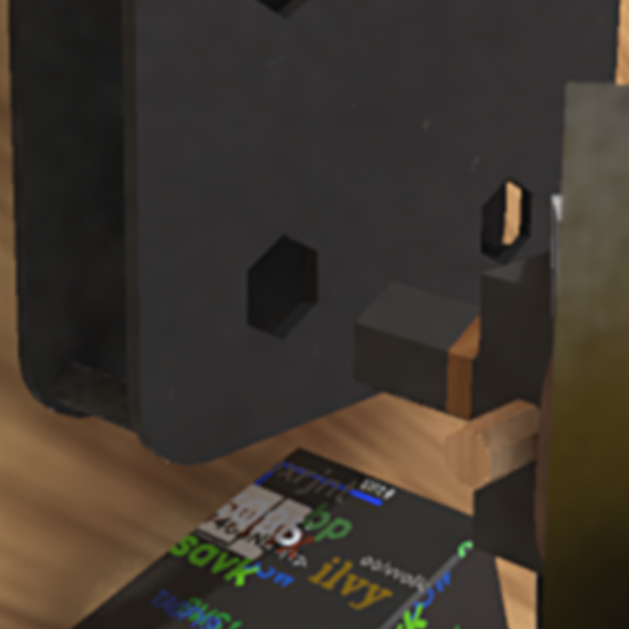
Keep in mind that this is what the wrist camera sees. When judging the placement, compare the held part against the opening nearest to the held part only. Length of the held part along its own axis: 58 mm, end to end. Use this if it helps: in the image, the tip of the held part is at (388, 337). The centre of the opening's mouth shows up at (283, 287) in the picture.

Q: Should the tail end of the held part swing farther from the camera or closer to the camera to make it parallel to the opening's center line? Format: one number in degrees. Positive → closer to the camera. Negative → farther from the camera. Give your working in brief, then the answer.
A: Tip at (388, 337)
20 mm back along its center line: (533, 383)
If it were straight, that would be at (533, 383)
The difference has a component of 0.0 px closer to the camera
At about 5.48 px/mm, that's 0.0 / 5.48 = 0.0 mm
Its tail end leans asin(0.0 / 20) = 0° that way
=> 0
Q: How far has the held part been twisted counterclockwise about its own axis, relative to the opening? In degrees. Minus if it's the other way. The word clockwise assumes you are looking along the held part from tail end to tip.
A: 0
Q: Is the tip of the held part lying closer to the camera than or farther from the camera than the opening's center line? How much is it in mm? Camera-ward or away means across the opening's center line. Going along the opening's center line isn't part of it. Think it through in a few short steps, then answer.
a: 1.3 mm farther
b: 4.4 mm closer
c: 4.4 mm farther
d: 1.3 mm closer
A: Tip at (388, 337), opening at (283, 287)
Gap along the axis ≈ 21.6 mm
Pushed straight in, it lands at (253, 294)
Its miss has a component of 26.0 px closer to the camera
Scale that way ≈ 5.95 px/mm
Offset = 26.0 / 5.95 = 4.4 mm
=> b
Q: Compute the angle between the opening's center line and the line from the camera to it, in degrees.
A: 46°
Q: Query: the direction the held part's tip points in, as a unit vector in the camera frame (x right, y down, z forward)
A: [-0.80, -0.15, 0.58]
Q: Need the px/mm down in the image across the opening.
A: 8.4
